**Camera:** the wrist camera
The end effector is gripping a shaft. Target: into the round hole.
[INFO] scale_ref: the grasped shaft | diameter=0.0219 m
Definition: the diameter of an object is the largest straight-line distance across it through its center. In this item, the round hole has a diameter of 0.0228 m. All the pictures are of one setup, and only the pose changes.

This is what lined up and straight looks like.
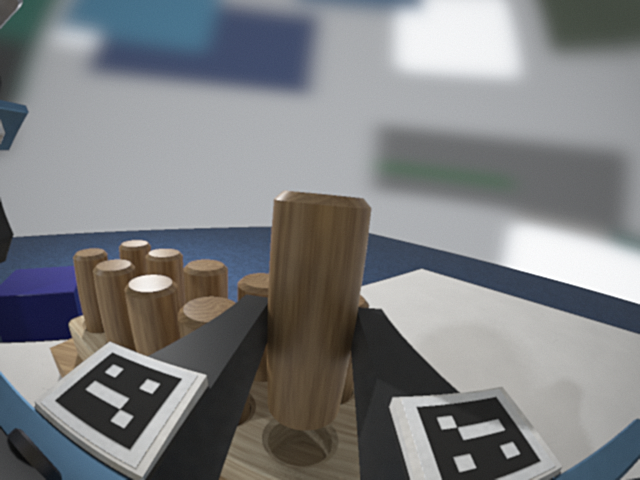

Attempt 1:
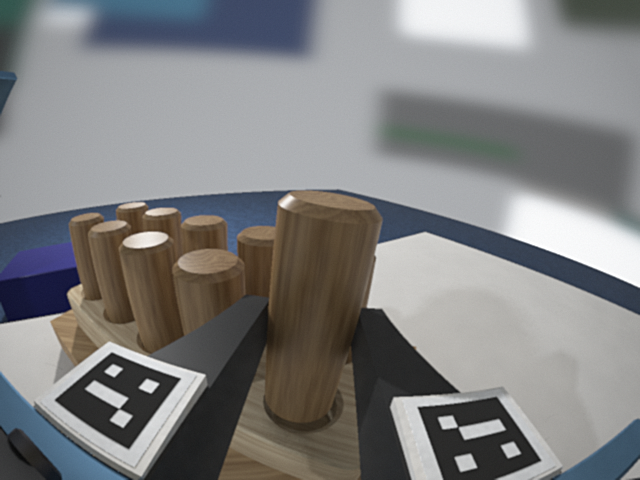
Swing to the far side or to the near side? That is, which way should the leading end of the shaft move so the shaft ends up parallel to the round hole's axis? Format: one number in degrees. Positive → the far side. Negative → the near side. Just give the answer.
0
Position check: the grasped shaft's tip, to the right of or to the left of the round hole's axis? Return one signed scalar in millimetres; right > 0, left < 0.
-1.7
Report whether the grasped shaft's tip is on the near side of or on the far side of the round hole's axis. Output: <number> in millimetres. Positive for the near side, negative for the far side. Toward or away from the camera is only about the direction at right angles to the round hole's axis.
0.8
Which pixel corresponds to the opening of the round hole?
(303, 400)
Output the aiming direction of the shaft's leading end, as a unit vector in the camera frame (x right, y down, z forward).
[-0.15, 0.94, 0.32]
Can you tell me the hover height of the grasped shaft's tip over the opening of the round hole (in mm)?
2.2 mm

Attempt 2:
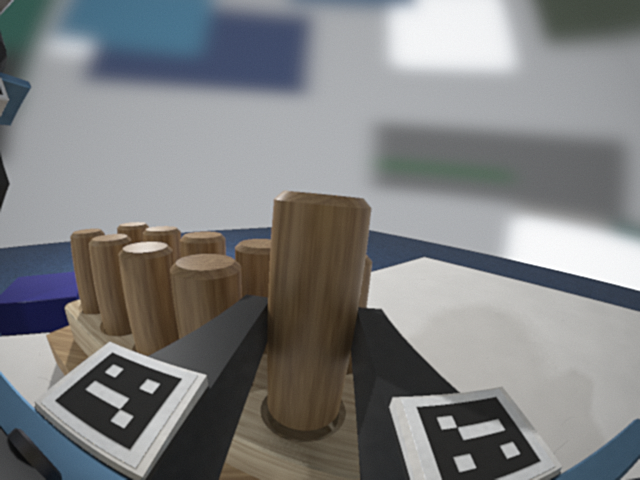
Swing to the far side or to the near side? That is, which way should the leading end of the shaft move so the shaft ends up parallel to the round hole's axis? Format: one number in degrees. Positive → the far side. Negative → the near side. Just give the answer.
0
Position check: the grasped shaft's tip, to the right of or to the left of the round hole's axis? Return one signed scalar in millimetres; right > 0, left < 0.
0.0
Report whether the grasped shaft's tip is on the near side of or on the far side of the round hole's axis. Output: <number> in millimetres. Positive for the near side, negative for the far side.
0.2
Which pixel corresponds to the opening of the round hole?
(303, 409)
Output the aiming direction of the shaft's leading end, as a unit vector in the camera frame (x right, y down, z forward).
[-0.09, 0.98, 0.18]
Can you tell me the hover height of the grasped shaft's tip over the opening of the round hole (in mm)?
0.9 mm

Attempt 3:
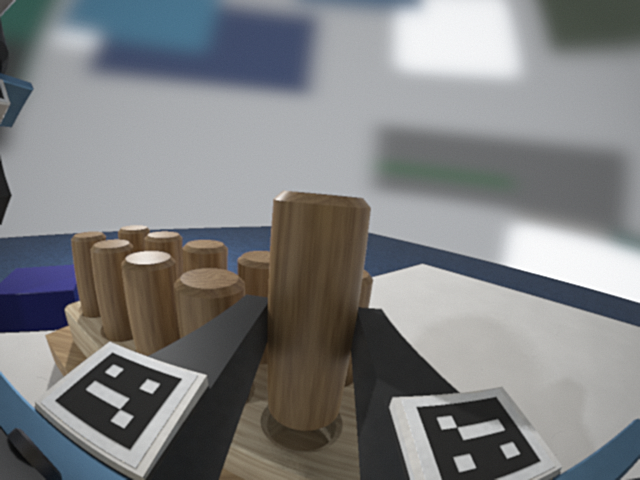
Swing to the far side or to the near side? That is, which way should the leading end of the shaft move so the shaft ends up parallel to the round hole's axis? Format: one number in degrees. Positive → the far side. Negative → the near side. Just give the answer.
0
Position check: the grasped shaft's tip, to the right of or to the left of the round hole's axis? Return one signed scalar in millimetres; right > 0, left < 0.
0.2
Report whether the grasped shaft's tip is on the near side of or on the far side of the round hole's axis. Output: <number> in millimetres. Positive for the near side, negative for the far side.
0.0
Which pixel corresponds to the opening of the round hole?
(301, 421)
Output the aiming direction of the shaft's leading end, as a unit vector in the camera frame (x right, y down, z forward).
[-0.09, 0.98, 0.18]
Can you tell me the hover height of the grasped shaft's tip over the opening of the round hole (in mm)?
6.8 mm

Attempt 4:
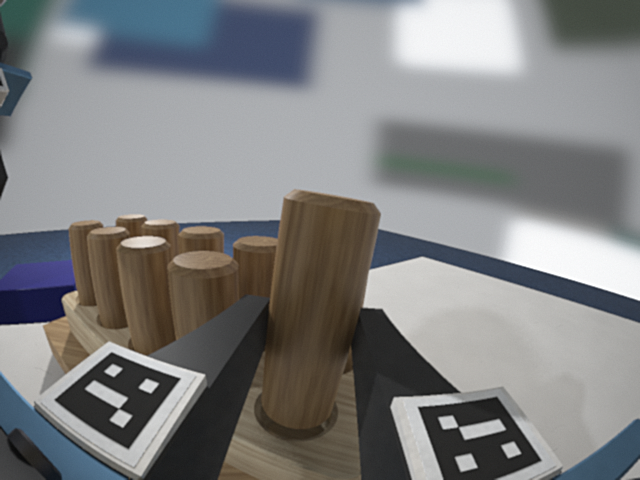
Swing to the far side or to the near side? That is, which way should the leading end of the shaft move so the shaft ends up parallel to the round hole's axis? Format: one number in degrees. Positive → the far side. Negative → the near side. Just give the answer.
0
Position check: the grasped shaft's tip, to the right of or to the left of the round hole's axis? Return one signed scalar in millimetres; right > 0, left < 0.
0.0
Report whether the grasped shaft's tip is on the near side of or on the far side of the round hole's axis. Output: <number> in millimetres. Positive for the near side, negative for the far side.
0.3
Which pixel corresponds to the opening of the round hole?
(296, 408)
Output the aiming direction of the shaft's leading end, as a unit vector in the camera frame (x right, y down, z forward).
[-0.17, 0.97, 0.20]
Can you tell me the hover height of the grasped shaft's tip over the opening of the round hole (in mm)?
1.7 mm

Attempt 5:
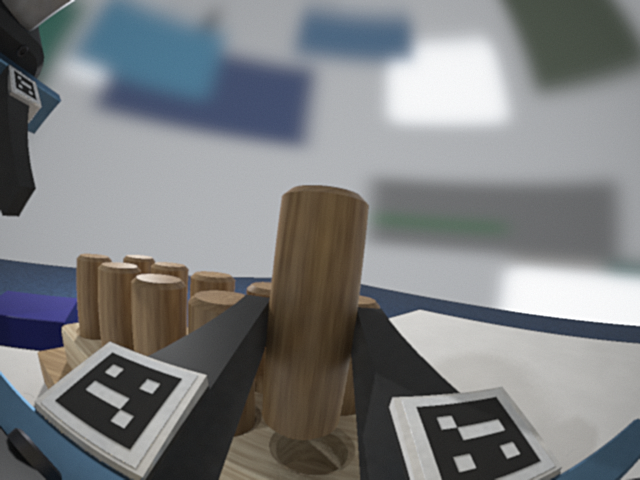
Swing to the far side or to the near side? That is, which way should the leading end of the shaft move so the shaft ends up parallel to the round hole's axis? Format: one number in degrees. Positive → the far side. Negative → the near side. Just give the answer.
1
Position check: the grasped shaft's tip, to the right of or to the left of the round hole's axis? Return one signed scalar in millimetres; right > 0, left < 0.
-4.5
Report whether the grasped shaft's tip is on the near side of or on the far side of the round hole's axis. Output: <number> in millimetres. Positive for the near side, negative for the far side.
1.2
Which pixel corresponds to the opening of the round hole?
(312, 445)
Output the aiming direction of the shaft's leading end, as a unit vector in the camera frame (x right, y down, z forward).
[-0.11, 0.99, -0.04]
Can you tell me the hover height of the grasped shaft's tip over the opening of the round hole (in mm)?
11.5 mm

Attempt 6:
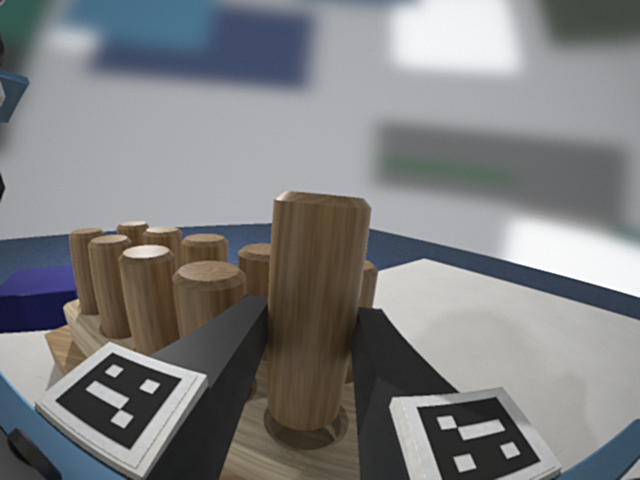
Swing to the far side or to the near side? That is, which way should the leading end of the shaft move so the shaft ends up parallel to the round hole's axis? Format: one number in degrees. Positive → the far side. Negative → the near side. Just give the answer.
1
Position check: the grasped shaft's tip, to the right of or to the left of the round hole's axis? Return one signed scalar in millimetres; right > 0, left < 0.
-1.2
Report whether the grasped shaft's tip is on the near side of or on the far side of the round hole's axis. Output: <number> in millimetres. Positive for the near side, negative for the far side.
-1.6
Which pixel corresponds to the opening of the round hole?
(306, 418)
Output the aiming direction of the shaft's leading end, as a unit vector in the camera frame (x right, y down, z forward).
[-0.09, 0.98, 0.18]
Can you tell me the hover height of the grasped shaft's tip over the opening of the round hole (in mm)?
3.5 mm

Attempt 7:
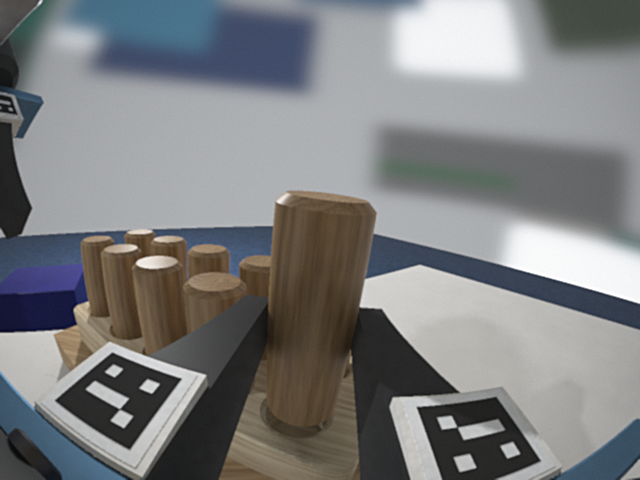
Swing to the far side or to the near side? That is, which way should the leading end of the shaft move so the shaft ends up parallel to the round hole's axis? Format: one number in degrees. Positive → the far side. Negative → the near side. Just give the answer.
-4
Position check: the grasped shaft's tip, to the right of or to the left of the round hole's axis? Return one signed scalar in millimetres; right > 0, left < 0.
1.1
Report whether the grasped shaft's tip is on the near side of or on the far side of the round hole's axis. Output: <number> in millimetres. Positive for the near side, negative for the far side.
6.0
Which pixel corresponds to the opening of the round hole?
(297, 410)
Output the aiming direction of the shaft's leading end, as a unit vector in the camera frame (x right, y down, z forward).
[-0.12, 0.96, 0.25]
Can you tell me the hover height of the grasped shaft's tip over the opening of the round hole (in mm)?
11.1 mm
